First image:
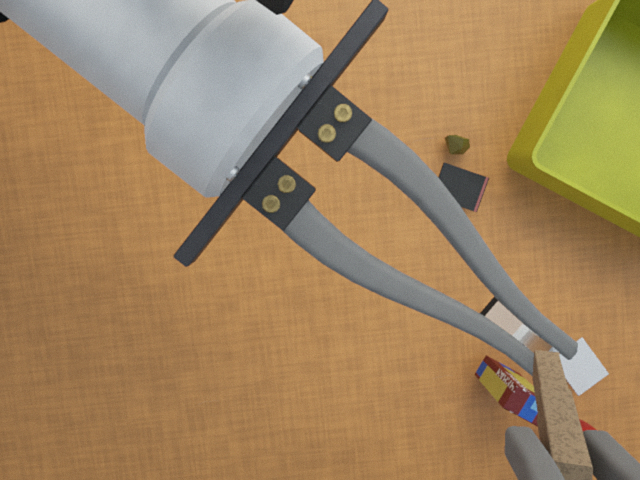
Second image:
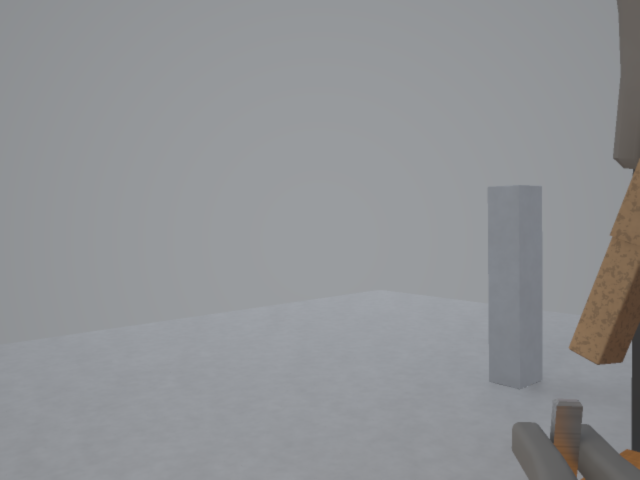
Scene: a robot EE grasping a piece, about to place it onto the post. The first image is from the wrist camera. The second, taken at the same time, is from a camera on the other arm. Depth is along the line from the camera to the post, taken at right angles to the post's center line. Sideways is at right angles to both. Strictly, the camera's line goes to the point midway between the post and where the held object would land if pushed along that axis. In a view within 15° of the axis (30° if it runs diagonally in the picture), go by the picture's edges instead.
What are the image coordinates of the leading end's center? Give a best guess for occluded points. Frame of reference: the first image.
(545, 365)
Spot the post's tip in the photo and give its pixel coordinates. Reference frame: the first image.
(550, 356)
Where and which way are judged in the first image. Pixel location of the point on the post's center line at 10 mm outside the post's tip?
(560, 364)
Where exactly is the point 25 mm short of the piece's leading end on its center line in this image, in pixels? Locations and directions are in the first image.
(554, 408)
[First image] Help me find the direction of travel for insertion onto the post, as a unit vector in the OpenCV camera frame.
[0.11, -0.03, 0.99]
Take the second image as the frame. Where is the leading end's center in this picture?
(595, 356)
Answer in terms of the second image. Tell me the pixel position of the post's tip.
(568, 400)
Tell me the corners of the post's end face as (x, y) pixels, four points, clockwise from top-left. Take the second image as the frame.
(557, 398), (576, 399), (579, 402), (559, 401)
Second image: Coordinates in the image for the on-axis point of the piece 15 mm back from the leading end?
(622, 287)
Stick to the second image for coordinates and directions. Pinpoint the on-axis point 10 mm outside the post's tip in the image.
(571, 356)
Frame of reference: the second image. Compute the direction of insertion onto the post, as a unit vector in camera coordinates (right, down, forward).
[0.01, 0.98, 0.20]
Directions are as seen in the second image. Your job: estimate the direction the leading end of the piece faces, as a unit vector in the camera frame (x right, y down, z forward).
[-0.25, 0.94, 0.23]
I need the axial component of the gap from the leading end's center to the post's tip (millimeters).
11.7
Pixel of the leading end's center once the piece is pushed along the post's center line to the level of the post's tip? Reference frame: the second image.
(590, 409)
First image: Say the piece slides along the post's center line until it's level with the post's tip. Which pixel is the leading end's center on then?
(534, 356)
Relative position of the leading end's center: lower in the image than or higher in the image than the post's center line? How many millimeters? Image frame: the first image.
0.2 mm lower
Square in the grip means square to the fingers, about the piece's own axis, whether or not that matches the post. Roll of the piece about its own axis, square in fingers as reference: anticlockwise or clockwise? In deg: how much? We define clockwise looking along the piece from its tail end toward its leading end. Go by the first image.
1 deg anticlockwise
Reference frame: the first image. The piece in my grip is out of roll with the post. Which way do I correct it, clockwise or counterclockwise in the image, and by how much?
Clockwise, by 38°.
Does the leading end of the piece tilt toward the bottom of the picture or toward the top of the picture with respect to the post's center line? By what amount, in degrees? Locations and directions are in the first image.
12 deg up
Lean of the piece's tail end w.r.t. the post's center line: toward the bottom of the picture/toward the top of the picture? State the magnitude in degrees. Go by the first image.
12 deg down
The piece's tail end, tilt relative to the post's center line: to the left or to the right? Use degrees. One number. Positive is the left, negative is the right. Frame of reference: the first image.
+10
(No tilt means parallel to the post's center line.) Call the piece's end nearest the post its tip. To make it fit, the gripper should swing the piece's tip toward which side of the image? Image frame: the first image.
Left
